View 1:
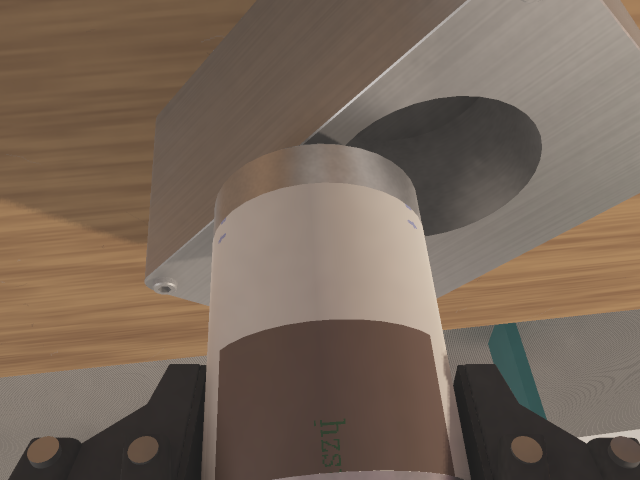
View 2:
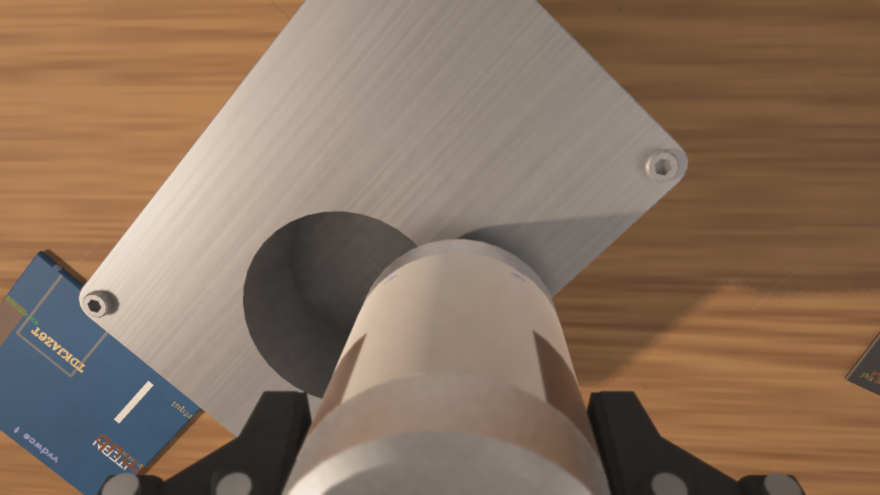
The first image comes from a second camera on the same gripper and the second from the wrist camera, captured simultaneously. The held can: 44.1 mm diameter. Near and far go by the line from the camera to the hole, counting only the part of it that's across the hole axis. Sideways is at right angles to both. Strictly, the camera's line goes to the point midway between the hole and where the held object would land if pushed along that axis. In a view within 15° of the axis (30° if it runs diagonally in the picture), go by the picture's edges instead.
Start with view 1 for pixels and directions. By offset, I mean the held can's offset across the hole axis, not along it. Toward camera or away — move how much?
6.3 mm away from the camera.
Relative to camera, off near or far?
Near
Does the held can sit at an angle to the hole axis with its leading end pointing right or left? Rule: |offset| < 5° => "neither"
neither
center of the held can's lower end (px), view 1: (315,205)
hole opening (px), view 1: (432,177)
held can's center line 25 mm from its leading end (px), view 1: (322,306)
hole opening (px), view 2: (343,312)
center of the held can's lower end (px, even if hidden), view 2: (458,330)
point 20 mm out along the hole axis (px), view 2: (320,350)
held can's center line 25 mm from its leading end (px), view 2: (455,386)
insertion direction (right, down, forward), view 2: [0.11, -0.31, 0.95]
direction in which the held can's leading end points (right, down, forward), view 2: [0.06, -0.30, 0.95]
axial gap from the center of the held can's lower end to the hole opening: 5.8 mm
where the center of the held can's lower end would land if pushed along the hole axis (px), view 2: (460,319)
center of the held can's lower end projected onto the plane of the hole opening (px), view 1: (313,185)
